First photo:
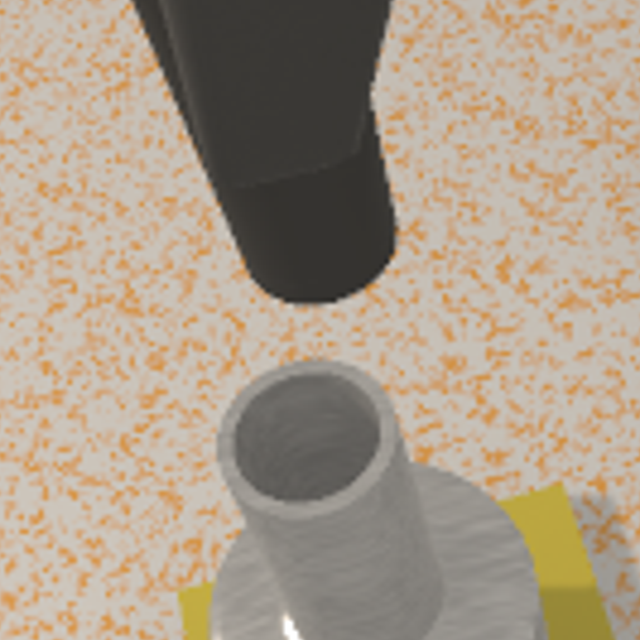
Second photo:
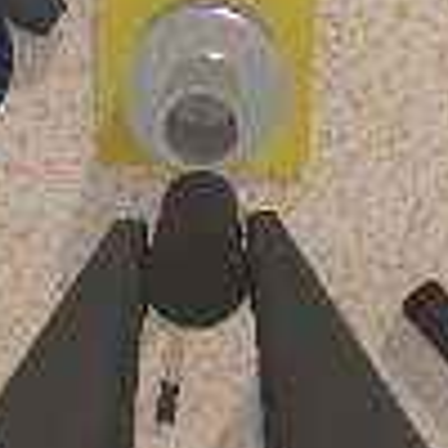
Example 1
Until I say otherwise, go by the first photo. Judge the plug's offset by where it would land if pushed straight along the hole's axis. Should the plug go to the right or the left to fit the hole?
It should go to the left.
